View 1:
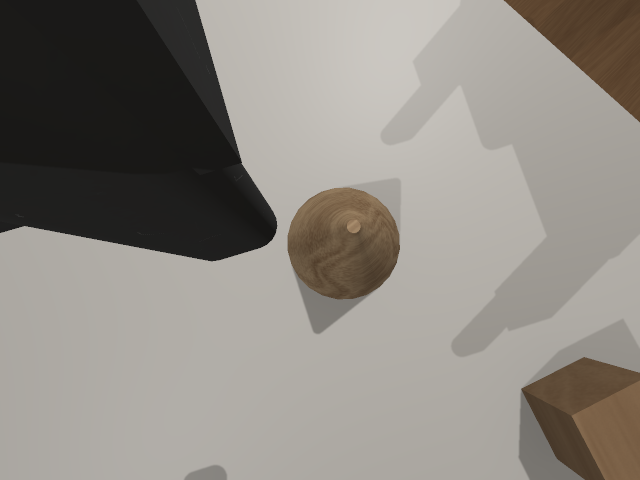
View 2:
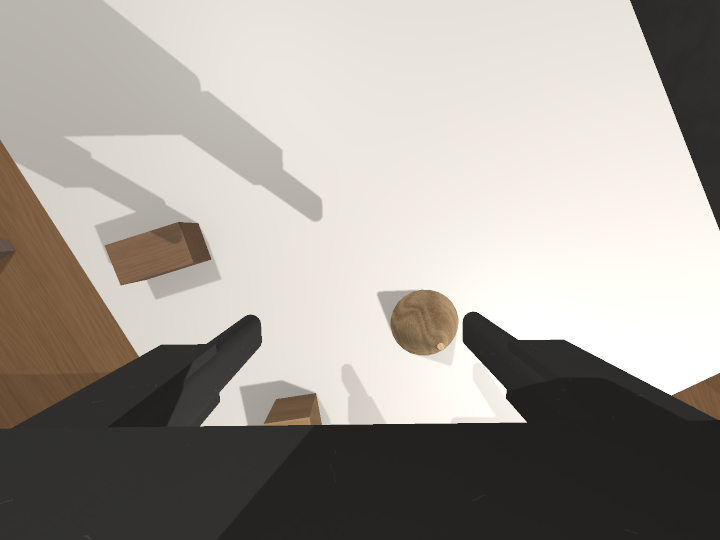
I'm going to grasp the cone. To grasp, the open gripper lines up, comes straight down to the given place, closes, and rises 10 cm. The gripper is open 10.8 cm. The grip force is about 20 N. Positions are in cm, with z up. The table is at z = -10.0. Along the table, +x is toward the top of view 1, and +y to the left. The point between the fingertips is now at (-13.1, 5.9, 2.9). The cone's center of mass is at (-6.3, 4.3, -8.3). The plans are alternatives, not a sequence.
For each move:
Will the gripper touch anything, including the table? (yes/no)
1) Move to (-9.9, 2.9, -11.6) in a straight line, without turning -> yes
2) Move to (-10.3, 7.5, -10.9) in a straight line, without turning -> yes
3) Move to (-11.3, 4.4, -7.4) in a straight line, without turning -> yes
